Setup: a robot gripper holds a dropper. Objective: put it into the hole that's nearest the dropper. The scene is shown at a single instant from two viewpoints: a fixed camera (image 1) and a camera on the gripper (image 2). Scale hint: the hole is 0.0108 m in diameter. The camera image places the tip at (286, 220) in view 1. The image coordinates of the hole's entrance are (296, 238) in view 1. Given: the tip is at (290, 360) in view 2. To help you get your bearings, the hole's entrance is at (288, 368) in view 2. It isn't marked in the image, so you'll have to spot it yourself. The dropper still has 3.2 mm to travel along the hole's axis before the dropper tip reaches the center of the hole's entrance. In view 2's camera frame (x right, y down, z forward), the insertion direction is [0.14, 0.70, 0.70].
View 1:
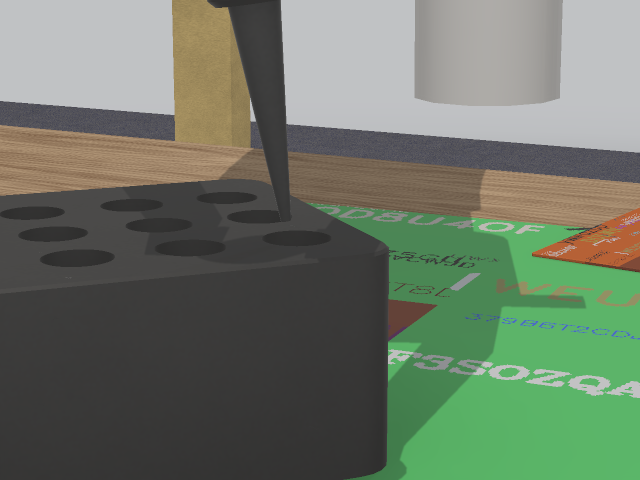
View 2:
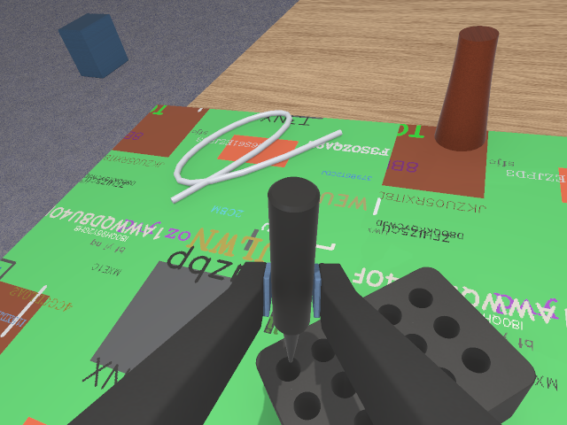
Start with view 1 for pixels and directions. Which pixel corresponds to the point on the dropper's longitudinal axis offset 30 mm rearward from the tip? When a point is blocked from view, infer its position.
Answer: (257, 23)
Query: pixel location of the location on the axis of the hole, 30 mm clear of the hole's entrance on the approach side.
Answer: (295, 42)
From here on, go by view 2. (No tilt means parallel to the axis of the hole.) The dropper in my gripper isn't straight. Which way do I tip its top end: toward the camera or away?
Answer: Away from the camera.
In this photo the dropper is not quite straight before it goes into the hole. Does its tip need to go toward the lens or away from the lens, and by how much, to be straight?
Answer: Toward the lens, 2°
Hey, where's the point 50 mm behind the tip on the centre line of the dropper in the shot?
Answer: (291, 293)
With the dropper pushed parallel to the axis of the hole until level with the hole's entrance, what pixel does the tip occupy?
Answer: (291, 364)
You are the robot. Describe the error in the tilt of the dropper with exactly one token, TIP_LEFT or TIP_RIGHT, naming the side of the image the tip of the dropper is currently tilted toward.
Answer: TIP_LEFT
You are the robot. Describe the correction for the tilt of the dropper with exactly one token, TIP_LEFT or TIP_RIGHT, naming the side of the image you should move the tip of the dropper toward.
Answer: TIP_RIGHT
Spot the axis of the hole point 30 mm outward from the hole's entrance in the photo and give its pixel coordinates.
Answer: (277, 333)
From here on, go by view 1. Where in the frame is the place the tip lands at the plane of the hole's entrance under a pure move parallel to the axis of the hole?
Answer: (286, 240)
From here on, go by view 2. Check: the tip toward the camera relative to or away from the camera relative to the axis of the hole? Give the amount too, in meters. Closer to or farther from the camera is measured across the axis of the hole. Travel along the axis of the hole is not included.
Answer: Away, 0.002 m
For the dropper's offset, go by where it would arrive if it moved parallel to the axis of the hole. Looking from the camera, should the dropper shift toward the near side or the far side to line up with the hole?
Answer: Near side
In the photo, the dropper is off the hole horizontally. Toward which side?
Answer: The right side
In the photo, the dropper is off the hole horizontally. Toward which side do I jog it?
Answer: The left side
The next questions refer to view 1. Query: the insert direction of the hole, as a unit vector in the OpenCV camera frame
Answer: [0.00, 0.97, 0.23]
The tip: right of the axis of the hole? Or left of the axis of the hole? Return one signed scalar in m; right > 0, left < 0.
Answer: -0.002
